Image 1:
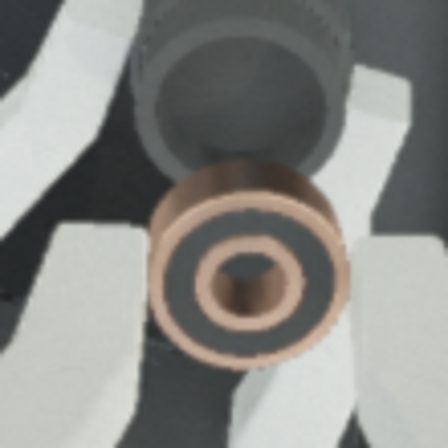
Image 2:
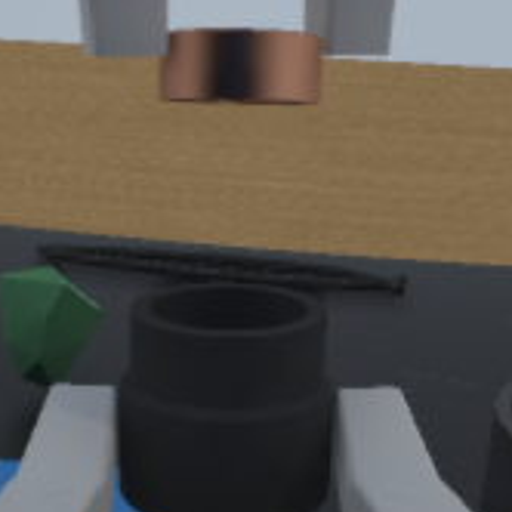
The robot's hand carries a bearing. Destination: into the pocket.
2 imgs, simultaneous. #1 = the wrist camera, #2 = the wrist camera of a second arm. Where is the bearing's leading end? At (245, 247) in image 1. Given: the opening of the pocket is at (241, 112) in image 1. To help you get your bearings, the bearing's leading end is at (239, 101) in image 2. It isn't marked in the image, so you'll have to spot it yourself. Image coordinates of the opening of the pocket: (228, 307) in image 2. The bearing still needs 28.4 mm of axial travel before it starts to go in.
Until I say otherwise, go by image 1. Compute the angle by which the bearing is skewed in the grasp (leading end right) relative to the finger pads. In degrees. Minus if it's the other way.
-3
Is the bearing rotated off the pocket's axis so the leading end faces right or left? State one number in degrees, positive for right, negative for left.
-3
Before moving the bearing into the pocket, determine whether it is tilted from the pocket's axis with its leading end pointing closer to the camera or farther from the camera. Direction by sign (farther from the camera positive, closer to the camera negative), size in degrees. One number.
+7
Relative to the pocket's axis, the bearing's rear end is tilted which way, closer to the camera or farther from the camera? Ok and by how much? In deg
Closer, 7°
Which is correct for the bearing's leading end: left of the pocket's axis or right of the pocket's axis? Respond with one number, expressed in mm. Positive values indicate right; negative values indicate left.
+1
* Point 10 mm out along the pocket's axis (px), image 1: (240, 153)
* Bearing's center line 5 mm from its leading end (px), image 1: (247, 268)
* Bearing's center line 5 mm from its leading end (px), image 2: (240, 63)
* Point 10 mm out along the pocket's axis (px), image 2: (229, 236)
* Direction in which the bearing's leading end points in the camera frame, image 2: [-0.03, 1.00, -0.05]
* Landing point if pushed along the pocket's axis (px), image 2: (235, 309)
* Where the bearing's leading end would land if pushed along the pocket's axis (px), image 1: (245, 121)
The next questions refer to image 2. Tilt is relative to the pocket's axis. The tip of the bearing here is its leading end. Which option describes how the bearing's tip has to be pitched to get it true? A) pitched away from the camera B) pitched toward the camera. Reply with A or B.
A
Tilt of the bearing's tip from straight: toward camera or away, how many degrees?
Toward, 7°
